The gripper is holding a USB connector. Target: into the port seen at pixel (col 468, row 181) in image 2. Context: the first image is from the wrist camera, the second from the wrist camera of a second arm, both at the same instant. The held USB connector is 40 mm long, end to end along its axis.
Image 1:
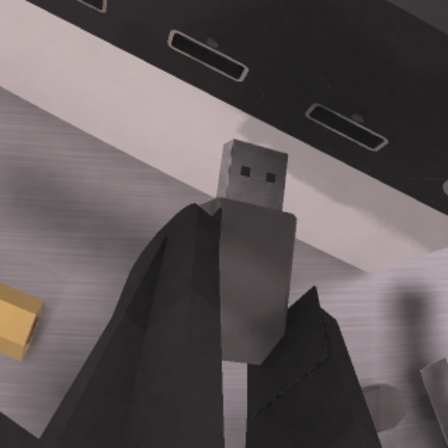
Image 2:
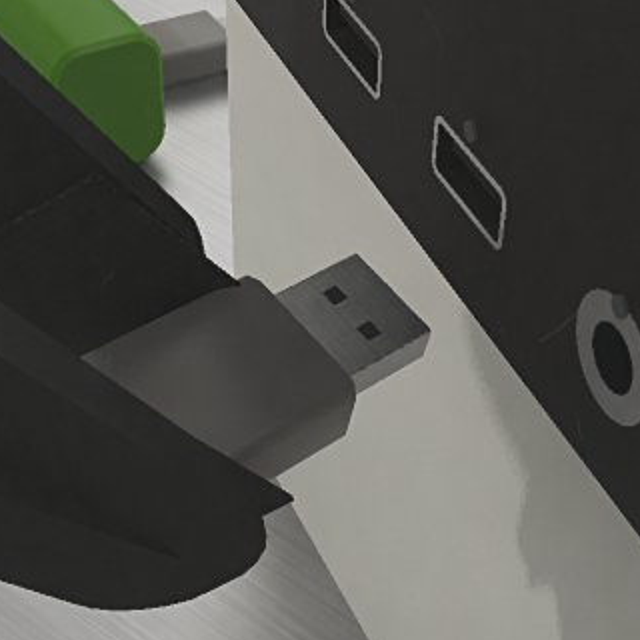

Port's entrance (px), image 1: (346, 127)
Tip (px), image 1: (256, 148)
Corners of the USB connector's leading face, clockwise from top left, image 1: (223, 143), (233, 137), (289, 153), (277, 158)
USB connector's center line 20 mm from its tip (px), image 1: (243, 251)
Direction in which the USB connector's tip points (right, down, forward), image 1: [0.12, -0.92, 0.37]
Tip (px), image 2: (390, 303)
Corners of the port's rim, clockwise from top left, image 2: (438, 119), (503, 197), (498, 245), (435, 166)
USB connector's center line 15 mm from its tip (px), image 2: (274, 366)
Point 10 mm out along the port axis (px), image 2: (365, 204)
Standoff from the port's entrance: 0.002 m
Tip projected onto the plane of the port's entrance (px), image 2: (407, 299)
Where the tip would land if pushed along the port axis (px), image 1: (260, 140)
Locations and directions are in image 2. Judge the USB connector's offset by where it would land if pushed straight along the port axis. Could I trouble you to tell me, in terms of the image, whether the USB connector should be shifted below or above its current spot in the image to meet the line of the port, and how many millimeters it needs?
Above, 10 mm
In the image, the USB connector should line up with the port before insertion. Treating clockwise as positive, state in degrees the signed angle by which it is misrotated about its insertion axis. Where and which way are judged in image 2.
+13°
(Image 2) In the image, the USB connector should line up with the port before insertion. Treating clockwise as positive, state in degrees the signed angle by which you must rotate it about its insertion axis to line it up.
-13°
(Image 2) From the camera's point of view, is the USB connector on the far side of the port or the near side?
The far side
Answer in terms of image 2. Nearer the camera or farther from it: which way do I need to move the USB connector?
Nearer the camera.
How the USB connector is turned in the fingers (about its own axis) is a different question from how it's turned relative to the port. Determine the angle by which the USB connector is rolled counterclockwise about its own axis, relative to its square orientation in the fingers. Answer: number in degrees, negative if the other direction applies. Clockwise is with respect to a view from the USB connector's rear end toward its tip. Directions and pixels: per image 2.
2
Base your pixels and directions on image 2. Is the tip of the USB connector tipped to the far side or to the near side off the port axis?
Far side
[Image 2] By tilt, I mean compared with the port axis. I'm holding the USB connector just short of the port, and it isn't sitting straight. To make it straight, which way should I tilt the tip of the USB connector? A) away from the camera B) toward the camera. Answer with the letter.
B
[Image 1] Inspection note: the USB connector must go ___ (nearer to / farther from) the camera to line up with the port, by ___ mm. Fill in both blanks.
Nearer to, 20 mm
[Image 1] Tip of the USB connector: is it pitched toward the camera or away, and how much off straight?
Toward, 3°
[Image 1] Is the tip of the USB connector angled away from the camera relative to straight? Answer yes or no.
no
